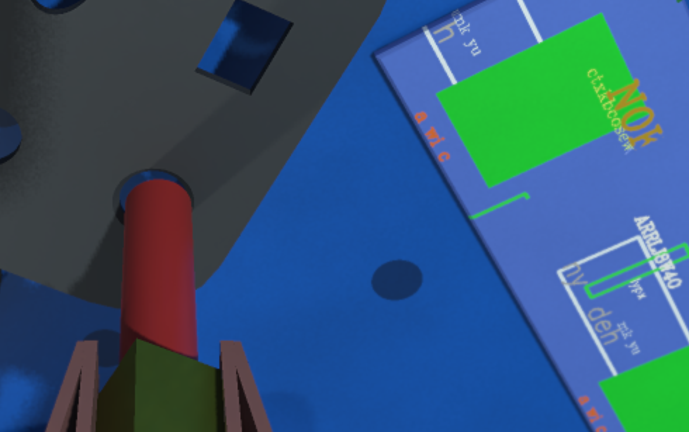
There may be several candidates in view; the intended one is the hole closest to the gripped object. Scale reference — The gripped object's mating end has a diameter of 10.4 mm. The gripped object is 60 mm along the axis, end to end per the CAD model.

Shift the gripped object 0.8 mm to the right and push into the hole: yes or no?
No. That move goes the wrong way. Swing the gripped object's back end 3° toward the viewer, pivoting on its leading end. Shift the gripped object 0.8 mm to the left. Then slide it straight in.
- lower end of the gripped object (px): [158, 206]
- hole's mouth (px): [153, 202]
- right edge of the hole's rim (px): [187, 203]
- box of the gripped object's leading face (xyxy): [125, 179, 191, 232]
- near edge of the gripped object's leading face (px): [158, 179]
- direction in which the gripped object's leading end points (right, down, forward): [0.00, -0.48, 0.87]
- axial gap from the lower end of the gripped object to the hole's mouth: 1.4 mm
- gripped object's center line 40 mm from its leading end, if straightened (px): [157, 397]
